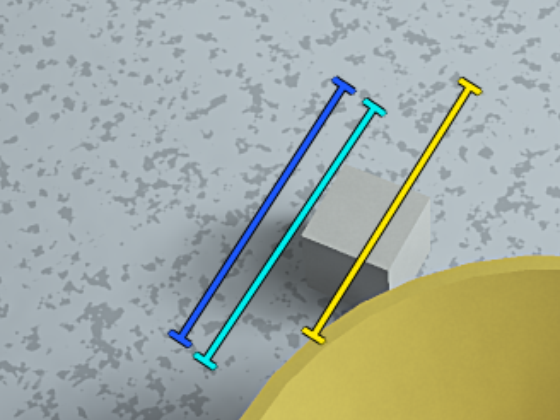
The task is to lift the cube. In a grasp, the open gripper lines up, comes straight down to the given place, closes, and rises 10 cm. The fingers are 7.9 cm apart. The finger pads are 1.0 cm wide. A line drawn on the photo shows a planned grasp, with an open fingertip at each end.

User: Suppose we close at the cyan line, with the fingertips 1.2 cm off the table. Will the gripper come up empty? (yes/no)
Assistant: yes
